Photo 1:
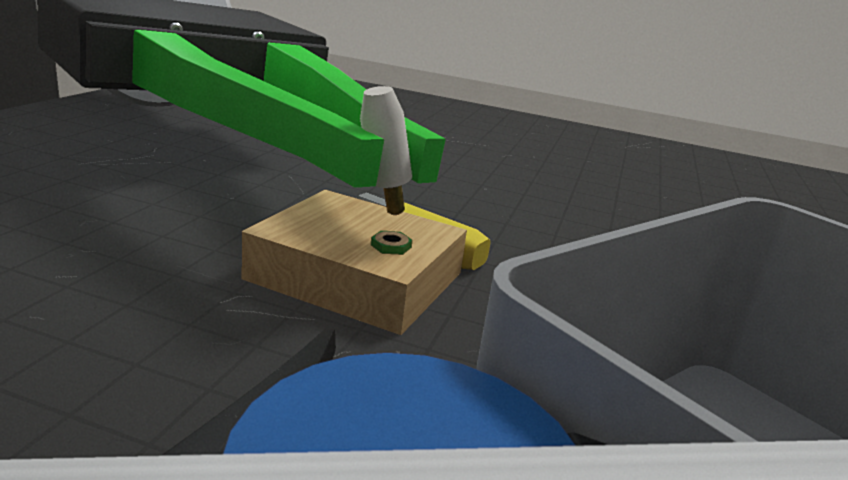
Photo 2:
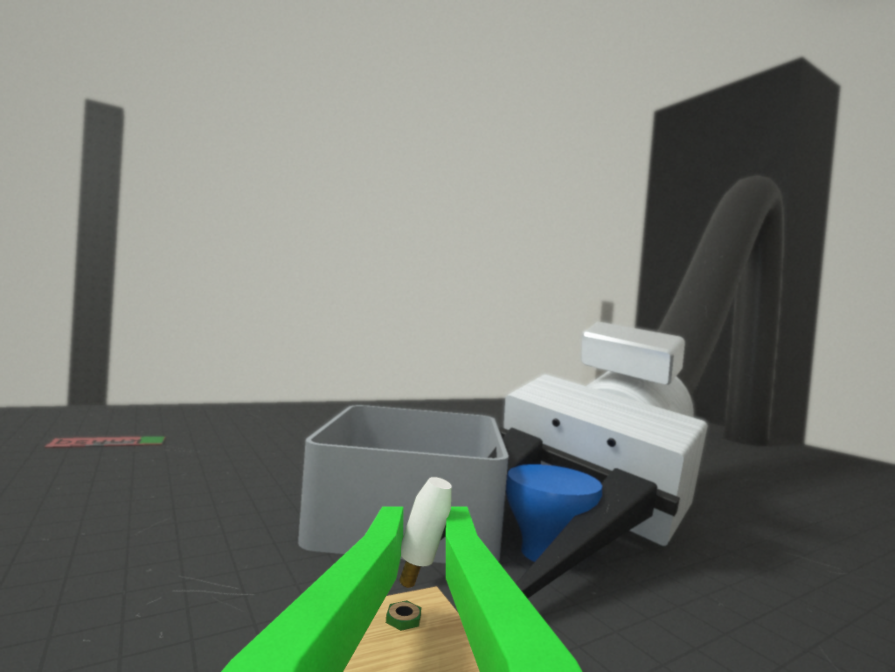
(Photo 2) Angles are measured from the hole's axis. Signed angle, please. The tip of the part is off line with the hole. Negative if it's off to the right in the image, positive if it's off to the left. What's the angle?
13.1°
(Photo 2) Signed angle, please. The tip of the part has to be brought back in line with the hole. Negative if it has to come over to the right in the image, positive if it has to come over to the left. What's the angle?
-13.1°
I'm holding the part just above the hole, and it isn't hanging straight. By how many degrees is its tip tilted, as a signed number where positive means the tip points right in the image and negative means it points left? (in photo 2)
-13.1°
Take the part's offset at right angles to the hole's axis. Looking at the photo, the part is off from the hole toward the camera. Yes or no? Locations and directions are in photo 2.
No
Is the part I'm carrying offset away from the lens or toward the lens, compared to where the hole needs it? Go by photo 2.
It's offset away from the lens.
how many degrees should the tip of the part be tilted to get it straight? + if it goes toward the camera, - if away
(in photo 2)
+5.2°
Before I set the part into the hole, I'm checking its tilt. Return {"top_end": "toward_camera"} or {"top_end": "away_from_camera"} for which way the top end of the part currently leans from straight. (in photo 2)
{"top_end": "toward_camera"}
